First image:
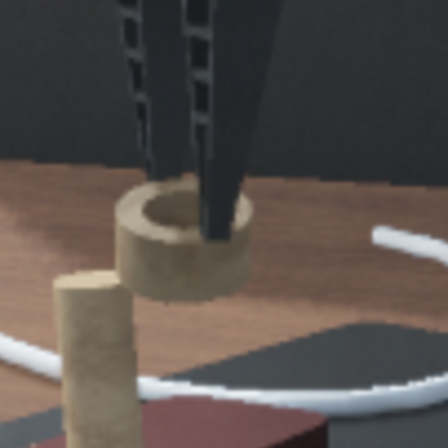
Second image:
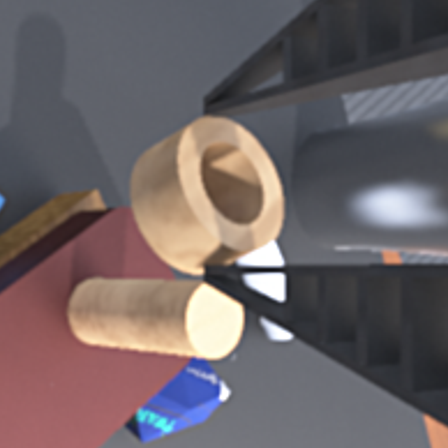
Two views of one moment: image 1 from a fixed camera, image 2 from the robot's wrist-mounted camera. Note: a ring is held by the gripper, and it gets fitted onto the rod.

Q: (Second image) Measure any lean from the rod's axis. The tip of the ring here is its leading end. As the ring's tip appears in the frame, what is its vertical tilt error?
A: Tip tilted down
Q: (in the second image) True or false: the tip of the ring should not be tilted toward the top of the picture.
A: False
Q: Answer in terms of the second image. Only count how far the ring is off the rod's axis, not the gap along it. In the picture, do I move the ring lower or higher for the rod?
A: Move it lower in the picture.
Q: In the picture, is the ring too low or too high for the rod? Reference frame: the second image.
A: It's too high in the picture.
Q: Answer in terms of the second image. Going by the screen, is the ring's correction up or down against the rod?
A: The correction is down on the screen.
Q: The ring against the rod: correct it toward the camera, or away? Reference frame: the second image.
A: away
